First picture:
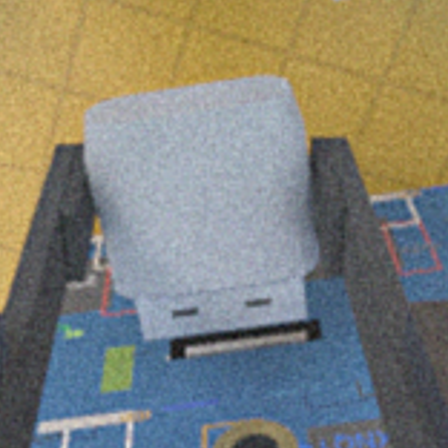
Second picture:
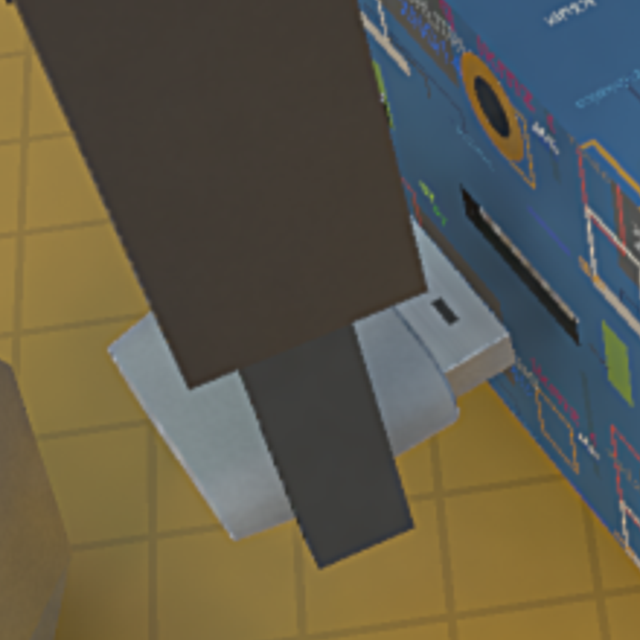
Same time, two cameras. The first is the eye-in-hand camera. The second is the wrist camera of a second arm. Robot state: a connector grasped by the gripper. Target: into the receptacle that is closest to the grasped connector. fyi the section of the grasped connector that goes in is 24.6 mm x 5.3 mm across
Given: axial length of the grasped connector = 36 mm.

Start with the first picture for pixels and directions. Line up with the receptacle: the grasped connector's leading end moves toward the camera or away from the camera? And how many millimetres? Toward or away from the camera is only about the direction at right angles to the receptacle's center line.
Away, 5.8 mm

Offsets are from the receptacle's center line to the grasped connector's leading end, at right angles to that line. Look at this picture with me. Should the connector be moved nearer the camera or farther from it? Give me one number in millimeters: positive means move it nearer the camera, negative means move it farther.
-5.8 mm
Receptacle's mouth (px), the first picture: [245, 339]
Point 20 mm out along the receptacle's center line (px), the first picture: [227, 235]
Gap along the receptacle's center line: 8.8 mm
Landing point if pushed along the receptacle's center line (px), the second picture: [523, 240]
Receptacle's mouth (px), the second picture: [519, 264]
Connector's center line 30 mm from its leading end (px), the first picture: [193, 140]
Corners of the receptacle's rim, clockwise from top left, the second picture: [459, 182], [575, 316], [580, 348], [466, 216]
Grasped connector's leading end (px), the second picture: [455, 277]
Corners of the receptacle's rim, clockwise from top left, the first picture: [169, 338], [319, 318], [323, 339], [169, 361]

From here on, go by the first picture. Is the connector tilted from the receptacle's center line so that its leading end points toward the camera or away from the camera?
Toward

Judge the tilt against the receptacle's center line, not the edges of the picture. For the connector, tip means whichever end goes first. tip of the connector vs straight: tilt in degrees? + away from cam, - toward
-3°
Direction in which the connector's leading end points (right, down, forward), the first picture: [0.15, 0.89, 0.42]
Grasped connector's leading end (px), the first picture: [225, 320]

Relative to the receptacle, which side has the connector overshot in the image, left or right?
Left
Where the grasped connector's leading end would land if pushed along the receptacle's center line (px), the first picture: [233, 365]
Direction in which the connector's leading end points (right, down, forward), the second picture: [0.82, -0.53, 0.22]
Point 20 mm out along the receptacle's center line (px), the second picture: [369, 346]

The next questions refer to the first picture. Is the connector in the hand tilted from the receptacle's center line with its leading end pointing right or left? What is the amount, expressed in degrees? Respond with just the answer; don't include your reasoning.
0°

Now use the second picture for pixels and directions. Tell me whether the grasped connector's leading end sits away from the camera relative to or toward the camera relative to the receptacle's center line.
Toward
